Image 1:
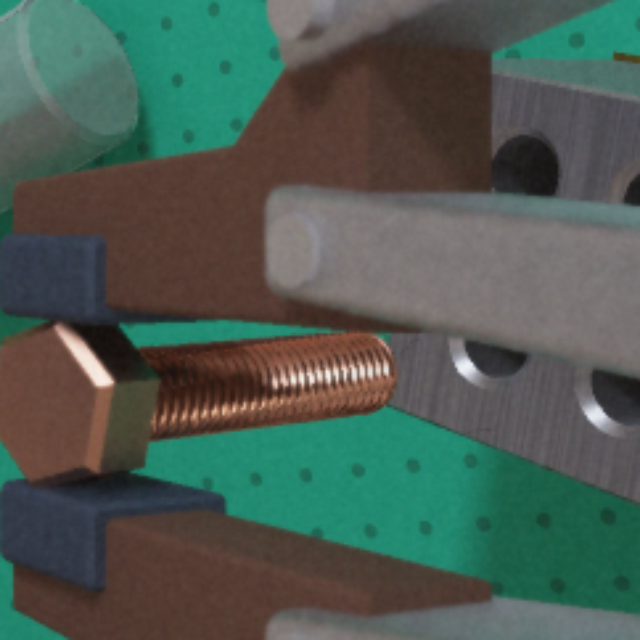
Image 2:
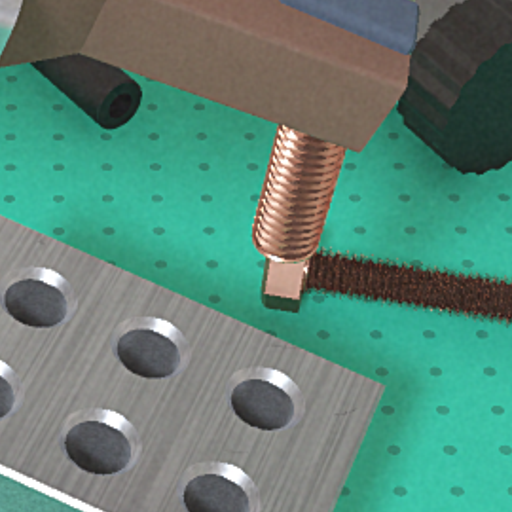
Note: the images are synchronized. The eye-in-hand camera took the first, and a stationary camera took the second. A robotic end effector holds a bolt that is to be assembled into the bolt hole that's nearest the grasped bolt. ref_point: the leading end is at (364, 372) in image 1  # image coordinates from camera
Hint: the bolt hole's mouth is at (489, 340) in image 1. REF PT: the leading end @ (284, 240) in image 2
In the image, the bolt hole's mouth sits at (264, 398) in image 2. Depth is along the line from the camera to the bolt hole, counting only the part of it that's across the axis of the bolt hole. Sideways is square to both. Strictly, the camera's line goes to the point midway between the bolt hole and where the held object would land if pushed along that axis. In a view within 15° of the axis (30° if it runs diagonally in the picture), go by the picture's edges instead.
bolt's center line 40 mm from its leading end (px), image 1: (67, 402)
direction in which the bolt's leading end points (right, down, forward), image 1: [0.75, 0.00, 0.67]
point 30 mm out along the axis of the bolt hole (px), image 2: (339, 231)
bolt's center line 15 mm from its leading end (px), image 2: (310, 145)
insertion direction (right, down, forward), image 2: [-0.18, 0.57, 0.80]
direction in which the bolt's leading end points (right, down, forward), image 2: [-0.07, 0.57, 0.82]
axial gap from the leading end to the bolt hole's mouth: 26 mm
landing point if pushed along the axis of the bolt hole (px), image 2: (224, 384)
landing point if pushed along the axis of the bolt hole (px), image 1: (533, 349)

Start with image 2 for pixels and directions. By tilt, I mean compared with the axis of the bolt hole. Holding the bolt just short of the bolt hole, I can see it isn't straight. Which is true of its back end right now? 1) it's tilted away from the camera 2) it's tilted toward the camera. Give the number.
2

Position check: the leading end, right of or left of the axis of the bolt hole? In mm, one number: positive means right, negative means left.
-5
